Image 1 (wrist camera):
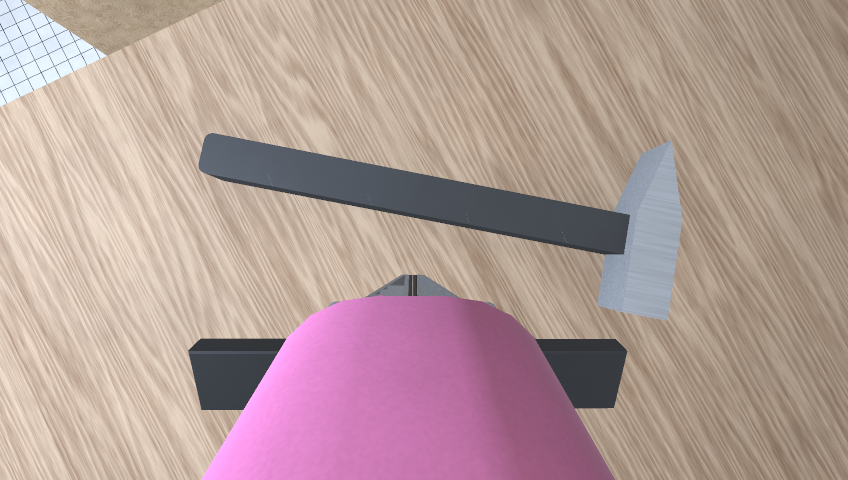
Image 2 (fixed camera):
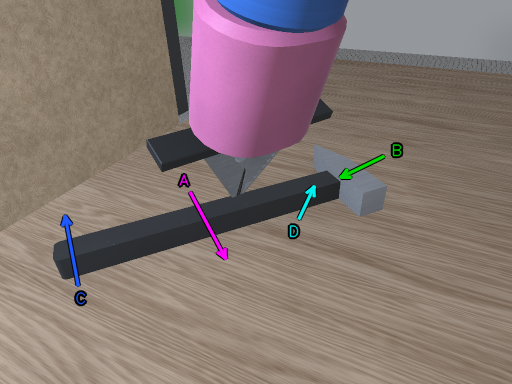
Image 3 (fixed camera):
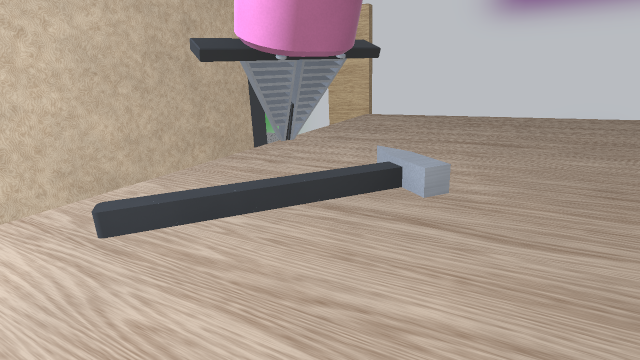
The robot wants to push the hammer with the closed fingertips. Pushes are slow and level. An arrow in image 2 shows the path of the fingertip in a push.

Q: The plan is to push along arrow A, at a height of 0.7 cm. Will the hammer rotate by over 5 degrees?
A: Yes
